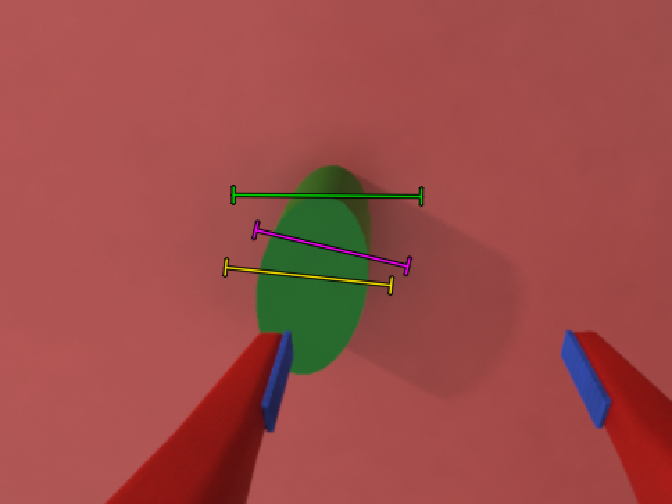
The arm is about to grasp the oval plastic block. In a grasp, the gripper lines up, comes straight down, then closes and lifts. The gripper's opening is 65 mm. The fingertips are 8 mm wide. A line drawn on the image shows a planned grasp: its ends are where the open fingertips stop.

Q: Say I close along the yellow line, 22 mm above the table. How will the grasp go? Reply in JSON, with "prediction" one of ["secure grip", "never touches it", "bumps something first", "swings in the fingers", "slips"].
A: {"prediction": "secure grip"}
